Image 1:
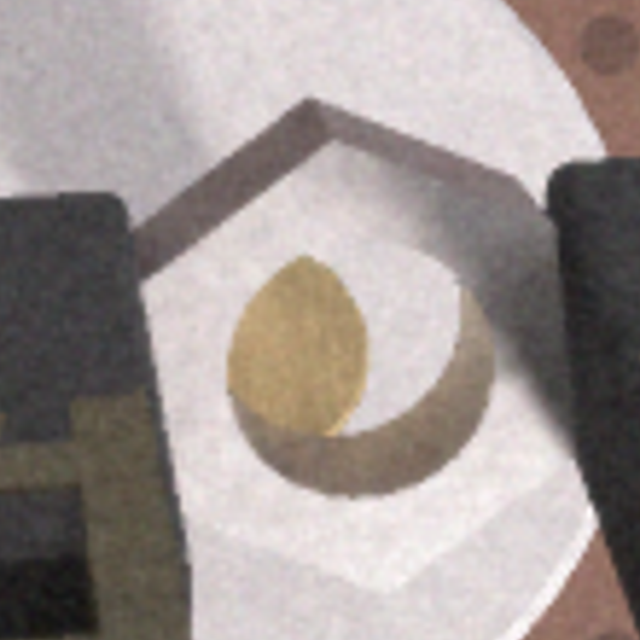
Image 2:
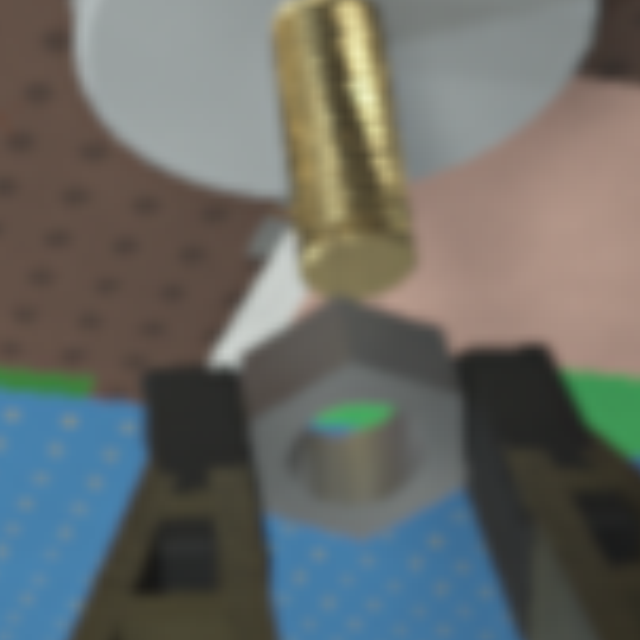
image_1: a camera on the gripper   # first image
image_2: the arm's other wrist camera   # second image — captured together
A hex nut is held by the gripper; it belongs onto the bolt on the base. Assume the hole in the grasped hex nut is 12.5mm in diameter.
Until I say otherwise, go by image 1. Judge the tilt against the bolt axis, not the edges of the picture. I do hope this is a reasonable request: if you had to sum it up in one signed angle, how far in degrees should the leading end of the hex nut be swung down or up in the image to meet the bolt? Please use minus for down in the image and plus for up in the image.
-18.9°
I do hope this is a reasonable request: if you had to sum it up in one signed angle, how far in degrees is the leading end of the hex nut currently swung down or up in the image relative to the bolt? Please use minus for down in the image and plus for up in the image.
+18.9°
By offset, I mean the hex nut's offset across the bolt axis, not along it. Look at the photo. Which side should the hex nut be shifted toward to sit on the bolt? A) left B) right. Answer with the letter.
A
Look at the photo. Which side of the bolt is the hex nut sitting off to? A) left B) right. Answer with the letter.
B
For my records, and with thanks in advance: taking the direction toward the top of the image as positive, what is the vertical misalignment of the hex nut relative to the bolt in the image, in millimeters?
+1.3 mm
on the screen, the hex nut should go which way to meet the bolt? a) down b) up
a
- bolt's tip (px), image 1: [260, 353]
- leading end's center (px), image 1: [333, 313]
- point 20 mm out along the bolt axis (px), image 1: [300, 329]
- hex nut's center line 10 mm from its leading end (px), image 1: [360, 369]
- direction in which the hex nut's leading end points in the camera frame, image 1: [-0.01, -0.27, 0.96]
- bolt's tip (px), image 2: [357, 270]
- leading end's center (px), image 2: [343, 383]
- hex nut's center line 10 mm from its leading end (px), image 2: [357, 454]
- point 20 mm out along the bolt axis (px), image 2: [381, 449]
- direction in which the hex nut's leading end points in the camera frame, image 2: [-0.03, -0.67, 0.74]
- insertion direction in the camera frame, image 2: [-0.04, -0.87, 0.49]
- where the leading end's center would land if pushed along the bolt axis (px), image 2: [330, 278]
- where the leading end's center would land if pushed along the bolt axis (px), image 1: [307, 328]
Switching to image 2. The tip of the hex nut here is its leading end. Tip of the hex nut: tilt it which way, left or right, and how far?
2.8° to the right
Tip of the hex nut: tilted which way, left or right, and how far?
2.8° to the left
